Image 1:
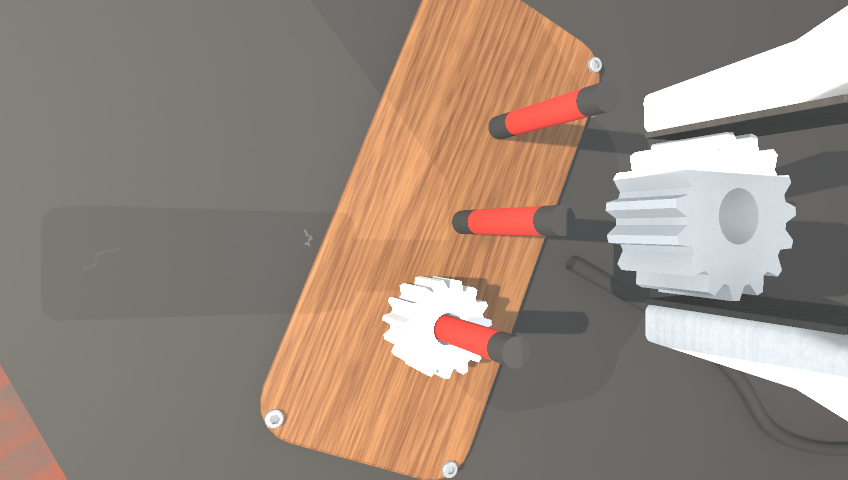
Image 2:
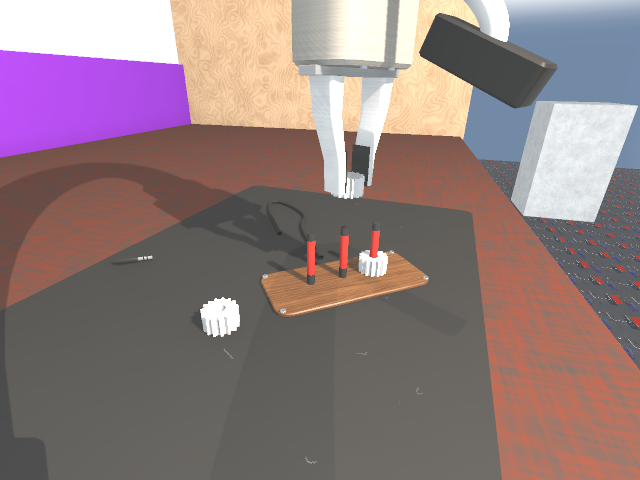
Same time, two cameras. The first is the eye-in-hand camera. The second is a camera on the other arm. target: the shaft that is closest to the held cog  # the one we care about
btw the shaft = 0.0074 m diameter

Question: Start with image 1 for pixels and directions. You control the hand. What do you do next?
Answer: It's lined up and straight, so slide it straight on.
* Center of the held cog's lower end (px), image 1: (664, 217)
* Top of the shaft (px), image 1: (562, 220)
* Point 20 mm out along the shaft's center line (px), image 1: (622, 219)
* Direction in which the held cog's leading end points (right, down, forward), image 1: [-0.40, -0.02, 0.91]
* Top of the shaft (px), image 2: (345, 227)
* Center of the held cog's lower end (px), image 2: (347, 193)
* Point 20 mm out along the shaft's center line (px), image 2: (346, 206)
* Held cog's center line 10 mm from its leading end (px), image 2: (347, 182)
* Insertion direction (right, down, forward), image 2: [-0.01, 0.91, 0.42]
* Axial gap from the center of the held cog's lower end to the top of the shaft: 31.7 mm
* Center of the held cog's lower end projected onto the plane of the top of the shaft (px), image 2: (345, 227)
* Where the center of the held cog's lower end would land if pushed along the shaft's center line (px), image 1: (560, 219)
